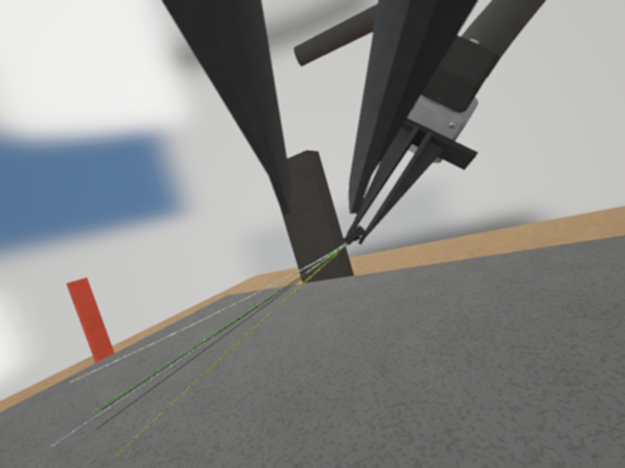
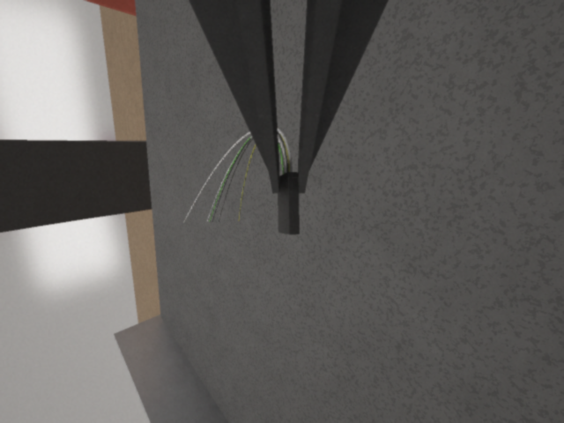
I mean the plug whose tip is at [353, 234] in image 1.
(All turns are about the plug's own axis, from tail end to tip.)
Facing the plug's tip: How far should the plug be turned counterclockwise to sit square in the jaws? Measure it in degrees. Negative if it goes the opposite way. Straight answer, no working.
19
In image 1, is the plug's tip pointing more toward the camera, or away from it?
toward
